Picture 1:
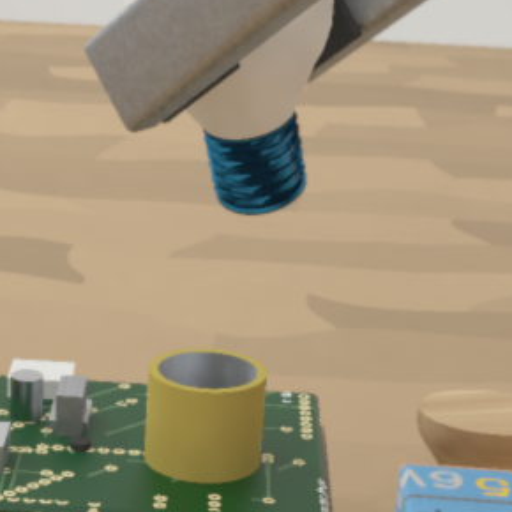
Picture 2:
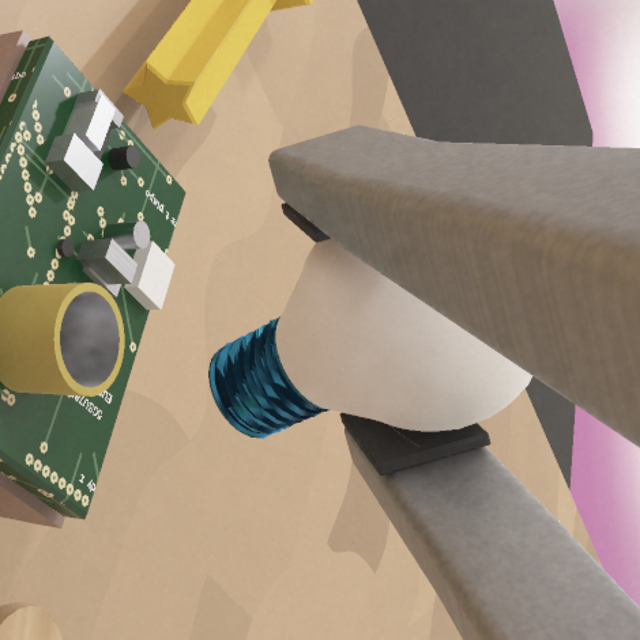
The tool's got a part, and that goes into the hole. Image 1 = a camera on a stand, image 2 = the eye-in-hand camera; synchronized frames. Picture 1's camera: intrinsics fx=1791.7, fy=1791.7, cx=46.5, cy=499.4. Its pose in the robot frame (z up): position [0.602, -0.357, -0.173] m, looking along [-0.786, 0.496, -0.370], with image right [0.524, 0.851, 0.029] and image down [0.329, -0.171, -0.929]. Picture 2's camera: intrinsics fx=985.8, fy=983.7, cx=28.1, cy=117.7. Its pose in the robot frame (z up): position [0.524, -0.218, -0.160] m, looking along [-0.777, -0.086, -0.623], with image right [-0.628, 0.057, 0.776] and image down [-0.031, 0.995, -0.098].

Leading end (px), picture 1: (261,189)
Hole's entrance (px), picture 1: (207,369)
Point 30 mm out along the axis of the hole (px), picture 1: (220,180)
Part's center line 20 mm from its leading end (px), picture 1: (240,74)
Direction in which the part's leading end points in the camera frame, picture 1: [0.23, 0.69, 0.69]
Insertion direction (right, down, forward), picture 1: [-0.02, 0.90, 0.44]
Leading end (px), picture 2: (242,391)
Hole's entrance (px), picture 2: (90,338)
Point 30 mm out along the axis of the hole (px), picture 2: (252,340)
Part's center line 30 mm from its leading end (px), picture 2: (410,313)
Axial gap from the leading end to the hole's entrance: 27.9 mm
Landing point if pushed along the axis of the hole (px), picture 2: (91,384)
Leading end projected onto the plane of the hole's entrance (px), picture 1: (248,363)
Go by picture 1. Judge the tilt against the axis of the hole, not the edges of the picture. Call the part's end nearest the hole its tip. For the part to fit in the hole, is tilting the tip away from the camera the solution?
No
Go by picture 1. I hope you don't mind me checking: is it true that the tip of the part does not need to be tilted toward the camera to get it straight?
No
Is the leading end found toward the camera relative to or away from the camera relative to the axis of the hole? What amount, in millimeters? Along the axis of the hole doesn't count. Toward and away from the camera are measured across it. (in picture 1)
Away, 3.8 mm
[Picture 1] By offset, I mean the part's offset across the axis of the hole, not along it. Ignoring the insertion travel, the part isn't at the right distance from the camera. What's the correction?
Bring it closer to the camera.
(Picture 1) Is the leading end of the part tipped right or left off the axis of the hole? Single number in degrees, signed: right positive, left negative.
12
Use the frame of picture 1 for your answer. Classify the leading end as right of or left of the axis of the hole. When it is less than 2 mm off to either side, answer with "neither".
Right
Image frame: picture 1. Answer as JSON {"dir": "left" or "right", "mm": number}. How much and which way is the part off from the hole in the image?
{"dir": "right", "mm": 6.2}
